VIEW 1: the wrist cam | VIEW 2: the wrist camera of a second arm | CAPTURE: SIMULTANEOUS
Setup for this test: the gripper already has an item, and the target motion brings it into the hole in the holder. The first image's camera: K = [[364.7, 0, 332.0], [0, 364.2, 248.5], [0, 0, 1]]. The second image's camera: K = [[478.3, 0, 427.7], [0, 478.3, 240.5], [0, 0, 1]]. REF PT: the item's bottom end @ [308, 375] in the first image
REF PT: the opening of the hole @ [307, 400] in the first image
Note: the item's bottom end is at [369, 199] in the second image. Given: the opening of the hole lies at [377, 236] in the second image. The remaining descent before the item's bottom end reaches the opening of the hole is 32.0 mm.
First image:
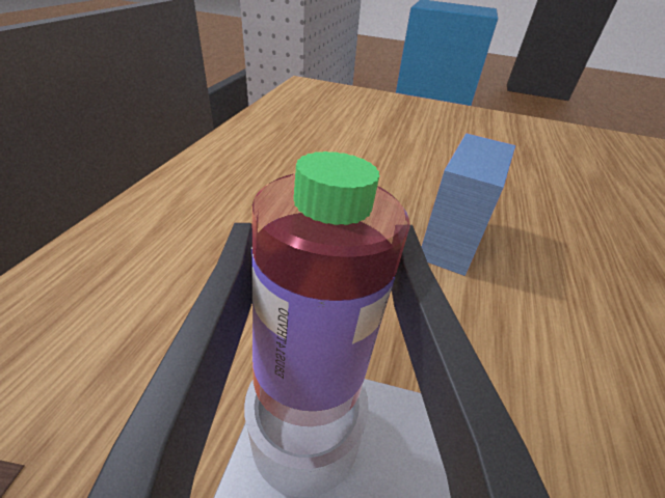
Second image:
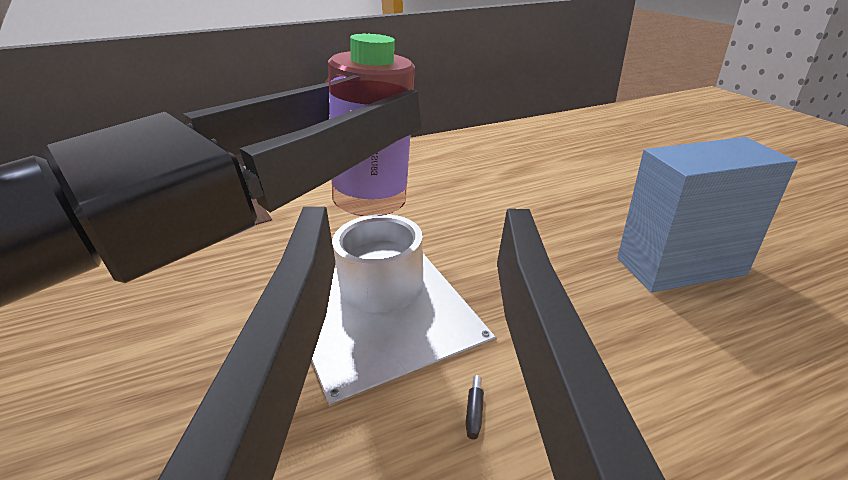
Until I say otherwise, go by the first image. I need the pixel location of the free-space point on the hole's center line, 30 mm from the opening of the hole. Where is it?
[308, 370]

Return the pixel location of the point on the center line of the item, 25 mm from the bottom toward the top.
[313, 340]

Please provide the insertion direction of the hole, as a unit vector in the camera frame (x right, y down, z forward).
[-0.07, 0.75, 0.66]

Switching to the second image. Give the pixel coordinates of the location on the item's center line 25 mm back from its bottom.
[370, 166]

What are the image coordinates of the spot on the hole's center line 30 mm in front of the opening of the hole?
[374, 200]

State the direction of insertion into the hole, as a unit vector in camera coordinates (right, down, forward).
[0.02, 0.83, 0.55]

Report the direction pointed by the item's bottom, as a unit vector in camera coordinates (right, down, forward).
[-0.08, 0.84, 0.54]

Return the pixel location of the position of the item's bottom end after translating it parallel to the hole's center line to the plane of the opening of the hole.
[373, 238]

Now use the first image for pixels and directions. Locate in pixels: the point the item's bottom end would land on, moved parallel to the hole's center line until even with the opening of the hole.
[306, 407]

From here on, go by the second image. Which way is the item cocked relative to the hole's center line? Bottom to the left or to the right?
left

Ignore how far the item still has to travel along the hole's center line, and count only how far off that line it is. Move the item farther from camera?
Yes

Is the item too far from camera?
No
